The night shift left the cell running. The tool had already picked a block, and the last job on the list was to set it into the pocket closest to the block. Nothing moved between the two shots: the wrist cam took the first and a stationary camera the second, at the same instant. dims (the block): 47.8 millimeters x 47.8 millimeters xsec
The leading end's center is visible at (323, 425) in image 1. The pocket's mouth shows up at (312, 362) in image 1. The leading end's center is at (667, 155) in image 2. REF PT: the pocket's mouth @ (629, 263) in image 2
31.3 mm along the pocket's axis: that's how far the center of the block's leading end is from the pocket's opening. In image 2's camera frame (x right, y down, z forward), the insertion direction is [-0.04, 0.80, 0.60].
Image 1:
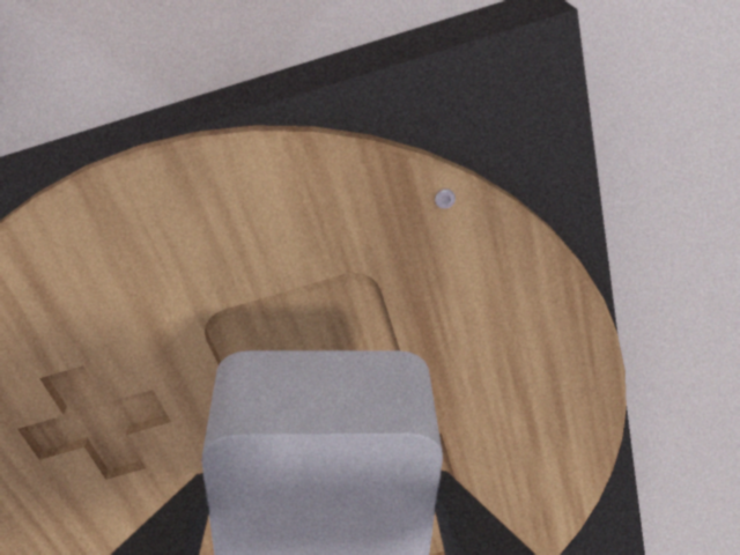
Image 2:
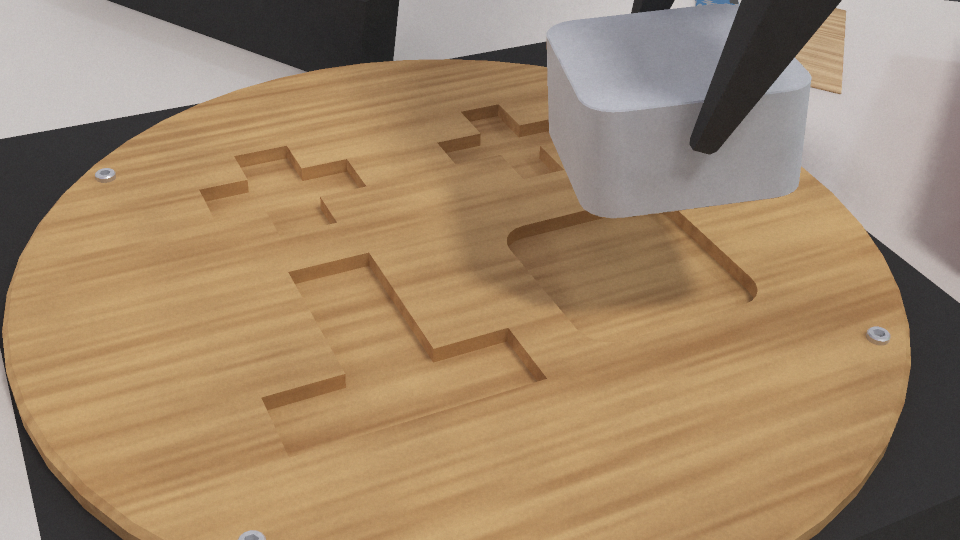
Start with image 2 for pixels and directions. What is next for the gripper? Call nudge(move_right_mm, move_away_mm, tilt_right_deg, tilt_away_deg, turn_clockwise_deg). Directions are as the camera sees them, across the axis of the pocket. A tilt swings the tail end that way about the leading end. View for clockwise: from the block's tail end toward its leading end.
nudge(-4.9, -0.2, 6, -1, -17)

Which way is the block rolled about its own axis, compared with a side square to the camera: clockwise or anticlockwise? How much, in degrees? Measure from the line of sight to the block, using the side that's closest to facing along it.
17 deg anticlockwise
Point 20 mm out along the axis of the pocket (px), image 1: (315, 410)
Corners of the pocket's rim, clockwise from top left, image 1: (195, 317), (373, 265), (417, 402), (258, 447)
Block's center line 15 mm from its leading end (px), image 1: (323, 476)
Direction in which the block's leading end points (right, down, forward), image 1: [-0.05, -0.58, 0.81]
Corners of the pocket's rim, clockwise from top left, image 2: (495, 232), (658, 192), (771, 296), (593, 349)
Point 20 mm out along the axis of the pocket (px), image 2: (639, 194)
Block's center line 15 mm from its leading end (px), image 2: (669, 94)
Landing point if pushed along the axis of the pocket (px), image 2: (649, 265)
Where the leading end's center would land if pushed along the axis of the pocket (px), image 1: (317, 348)
